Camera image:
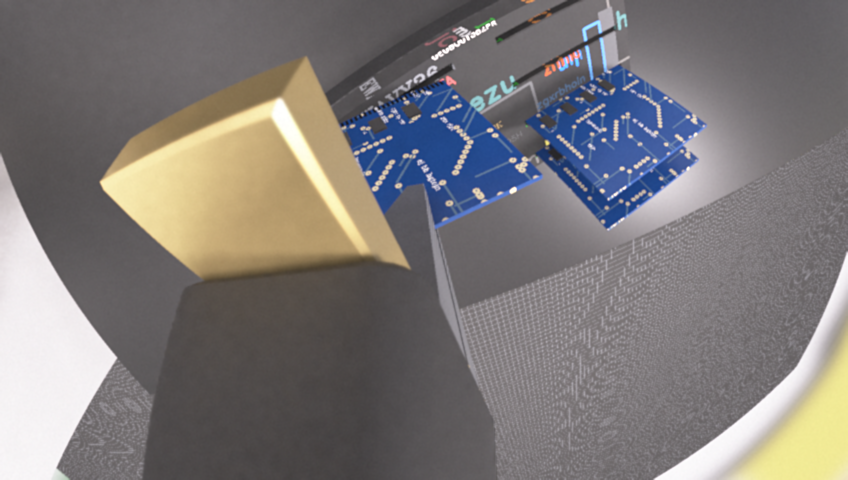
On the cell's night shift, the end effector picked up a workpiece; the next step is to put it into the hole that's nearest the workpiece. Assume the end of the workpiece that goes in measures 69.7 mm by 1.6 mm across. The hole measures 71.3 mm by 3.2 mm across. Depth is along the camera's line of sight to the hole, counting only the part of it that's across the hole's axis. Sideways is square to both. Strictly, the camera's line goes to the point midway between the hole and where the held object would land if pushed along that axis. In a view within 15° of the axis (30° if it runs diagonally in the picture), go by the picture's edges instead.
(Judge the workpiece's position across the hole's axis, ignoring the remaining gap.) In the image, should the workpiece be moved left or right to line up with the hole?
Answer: Right

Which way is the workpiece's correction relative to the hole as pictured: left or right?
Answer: Right

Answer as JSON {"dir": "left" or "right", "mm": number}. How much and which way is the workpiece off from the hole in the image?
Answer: {"dir": "left", "mm": 5.6}

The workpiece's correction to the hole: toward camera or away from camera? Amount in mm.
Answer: Away from camera, 4.6 mm.

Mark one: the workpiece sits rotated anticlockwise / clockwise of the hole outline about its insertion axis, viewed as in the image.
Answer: clockwise

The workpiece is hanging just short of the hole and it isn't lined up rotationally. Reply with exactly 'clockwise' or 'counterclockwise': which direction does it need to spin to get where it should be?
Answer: counterclockwise

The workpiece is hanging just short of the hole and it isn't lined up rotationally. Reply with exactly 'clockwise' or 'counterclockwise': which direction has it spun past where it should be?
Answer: clockwise
